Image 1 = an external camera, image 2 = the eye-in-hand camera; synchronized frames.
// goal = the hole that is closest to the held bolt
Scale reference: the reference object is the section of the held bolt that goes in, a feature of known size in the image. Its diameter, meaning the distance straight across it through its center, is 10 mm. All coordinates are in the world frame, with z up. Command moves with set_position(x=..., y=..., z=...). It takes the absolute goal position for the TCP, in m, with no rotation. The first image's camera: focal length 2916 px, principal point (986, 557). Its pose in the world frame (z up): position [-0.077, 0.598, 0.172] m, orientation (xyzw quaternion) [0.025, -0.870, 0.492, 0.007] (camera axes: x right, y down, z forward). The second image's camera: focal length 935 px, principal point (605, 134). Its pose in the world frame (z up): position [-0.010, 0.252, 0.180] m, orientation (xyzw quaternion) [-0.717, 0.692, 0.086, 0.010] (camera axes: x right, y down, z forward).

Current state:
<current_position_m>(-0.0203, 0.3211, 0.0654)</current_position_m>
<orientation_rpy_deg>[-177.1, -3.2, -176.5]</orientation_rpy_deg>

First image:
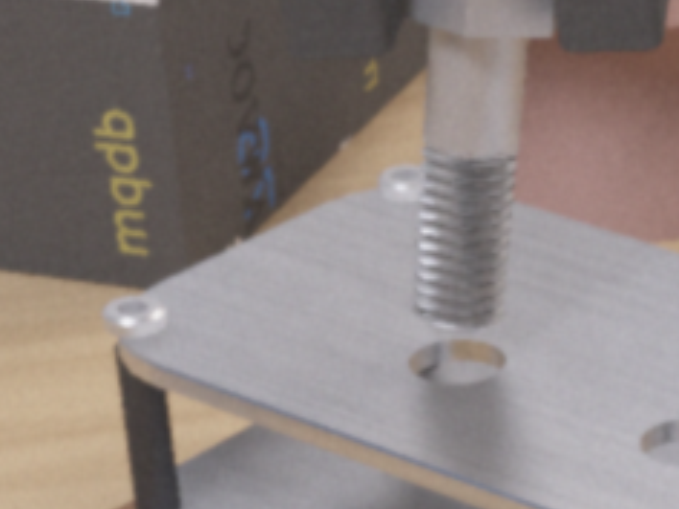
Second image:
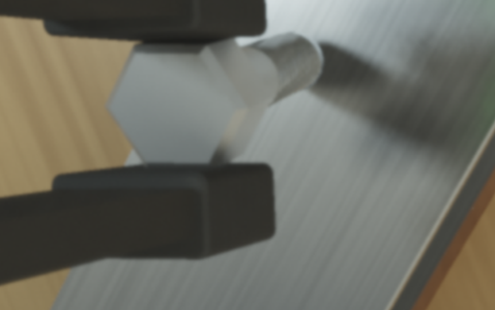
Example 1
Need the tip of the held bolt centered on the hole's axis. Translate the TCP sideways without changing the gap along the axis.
set_position(x=-0.0205, y=0.3229, z=0.0654)

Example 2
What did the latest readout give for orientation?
[-177.1, -3.2, -176.5]
